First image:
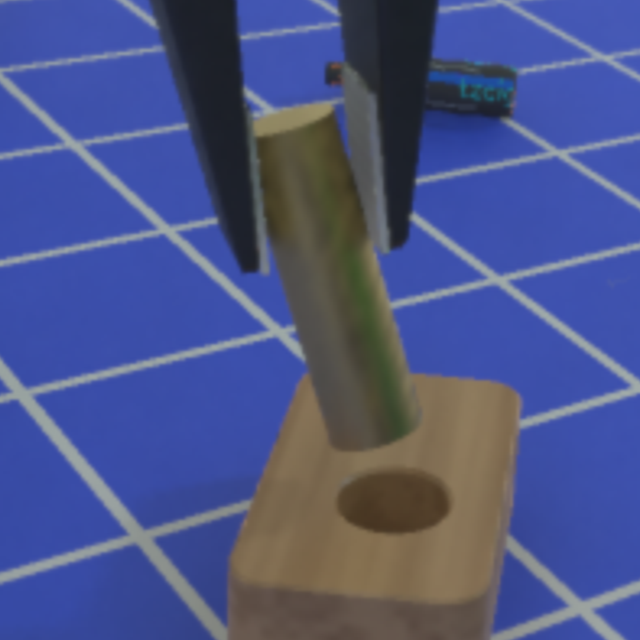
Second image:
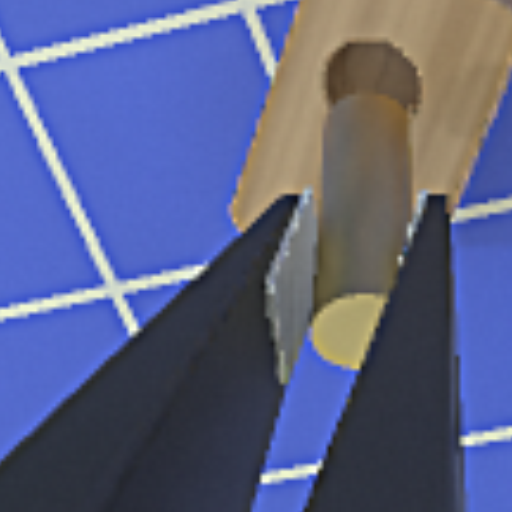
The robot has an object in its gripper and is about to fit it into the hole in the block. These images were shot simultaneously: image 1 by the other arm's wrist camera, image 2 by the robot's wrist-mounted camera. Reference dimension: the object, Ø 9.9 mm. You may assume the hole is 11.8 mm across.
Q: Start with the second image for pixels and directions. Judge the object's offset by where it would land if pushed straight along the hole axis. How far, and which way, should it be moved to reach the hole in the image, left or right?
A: 1.5 mm left
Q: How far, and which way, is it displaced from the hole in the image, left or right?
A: 1.5 mm right
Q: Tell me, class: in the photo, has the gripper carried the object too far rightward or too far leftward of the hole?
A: It has carried it too far rightward.
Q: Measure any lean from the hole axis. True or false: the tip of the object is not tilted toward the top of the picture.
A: False
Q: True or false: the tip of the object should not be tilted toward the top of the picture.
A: True
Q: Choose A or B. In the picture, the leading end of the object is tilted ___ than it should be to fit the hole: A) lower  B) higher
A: B
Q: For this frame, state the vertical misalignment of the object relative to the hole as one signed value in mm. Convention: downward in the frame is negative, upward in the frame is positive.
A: -2.2 mm
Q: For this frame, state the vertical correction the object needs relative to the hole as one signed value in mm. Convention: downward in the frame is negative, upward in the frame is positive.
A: +2.2 mm
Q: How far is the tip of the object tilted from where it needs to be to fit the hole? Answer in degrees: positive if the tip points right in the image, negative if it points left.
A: -14.5°
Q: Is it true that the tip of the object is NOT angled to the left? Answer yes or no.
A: no
